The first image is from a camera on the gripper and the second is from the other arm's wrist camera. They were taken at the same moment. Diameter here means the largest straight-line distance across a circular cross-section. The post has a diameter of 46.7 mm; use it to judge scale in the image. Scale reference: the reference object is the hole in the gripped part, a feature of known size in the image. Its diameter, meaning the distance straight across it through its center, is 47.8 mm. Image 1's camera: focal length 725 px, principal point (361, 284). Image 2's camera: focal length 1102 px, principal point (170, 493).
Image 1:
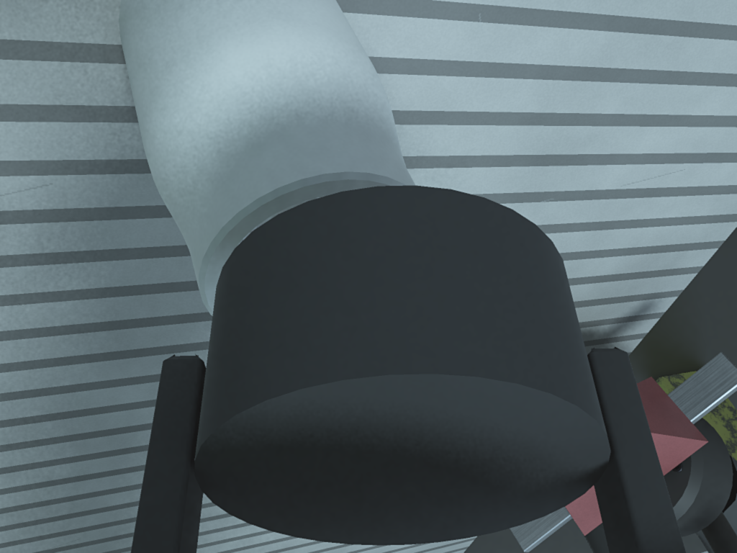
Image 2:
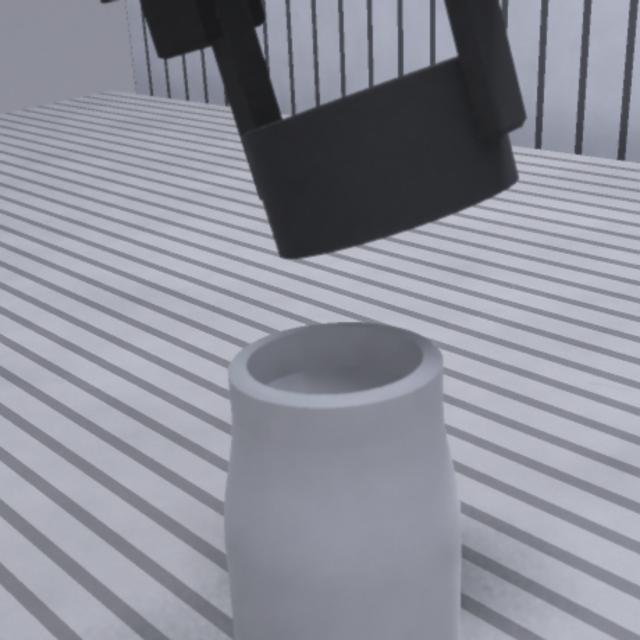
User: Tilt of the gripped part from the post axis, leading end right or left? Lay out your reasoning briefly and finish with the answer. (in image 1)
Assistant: Leading end at (390, 308)
20 mm back along its center line: (398, 428)
If it were straight, that would be at (440, 420)
The difference has a component of 42.4 px left
At about 7.42 px/mm, that's 42.4 / 7.42 = 5.7 mm
Its rear end leans asin(5.7 / 20) = 17° that way, so its leading end points right
So: right

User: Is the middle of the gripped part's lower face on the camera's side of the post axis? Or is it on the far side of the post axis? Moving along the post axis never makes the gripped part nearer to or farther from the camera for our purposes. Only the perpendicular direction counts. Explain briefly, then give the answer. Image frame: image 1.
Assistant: Image 1: leading end at (390, 308), post at (321, 269)
Image 2: leading end at (395, 217), post at (333, 358)
Let g be the gap along the axis, d the offset away from image 1's camera, and s the offset to the right in image 1
s ≈ 8.3 mm
In image 1 it looks 9.3 mm out along the axis: 0.78 g + 0.62 d - 0.02 s = 9.3
In image 2 it looks 29.3 mm out along the axis: 0.93 g - 0.35 d - 0.15 s = 29.3
Solving: g = 26.2 mm, d = -17.7 mm
So: camera's side

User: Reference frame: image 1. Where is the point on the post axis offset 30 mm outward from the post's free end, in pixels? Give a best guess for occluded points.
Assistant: (371, 399)

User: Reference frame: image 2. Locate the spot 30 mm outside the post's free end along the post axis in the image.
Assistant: (327, 222)

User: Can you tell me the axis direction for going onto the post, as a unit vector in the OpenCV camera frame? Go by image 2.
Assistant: [0.11, 0.87, 0.47]

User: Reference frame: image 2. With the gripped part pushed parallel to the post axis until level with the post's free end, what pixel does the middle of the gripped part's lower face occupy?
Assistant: (397, 332)

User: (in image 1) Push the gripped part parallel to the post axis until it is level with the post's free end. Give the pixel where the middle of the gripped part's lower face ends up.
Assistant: (339, 192)
